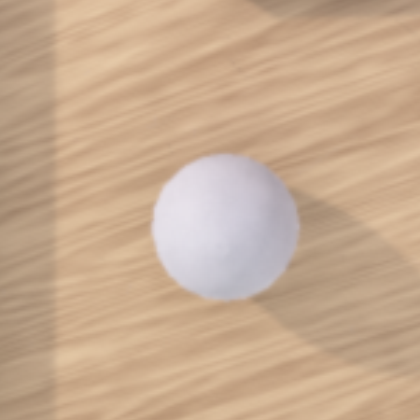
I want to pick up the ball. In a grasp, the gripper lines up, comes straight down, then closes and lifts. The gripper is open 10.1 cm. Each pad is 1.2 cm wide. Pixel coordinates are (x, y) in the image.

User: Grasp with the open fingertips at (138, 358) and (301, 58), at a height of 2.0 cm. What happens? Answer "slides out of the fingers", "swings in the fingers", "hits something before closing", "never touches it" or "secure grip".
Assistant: secure grip
